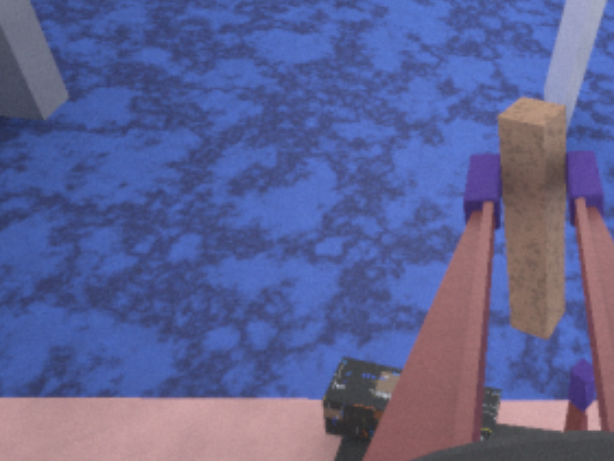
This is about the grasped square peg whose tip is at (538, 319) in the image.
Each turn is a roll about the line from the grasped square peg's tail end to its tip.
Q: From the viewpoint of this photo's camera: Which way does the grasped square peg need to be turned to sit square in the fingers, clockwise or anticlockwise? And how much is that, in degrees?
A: 28° anticlockwise
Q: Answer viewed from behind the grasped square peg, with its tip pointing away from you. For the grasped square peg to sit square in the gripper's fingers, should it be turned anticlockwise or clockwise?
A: Anticlockwise
